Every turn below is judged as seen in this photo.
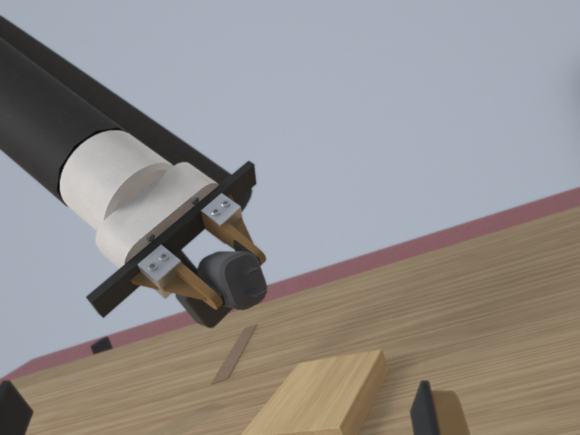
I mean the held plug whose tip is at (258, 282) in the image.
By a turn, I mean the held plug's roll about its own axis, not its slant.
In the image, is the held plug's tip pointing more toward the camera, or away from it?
toward
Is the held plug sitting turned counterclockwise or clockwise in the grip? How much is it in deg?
19 deg clockwise
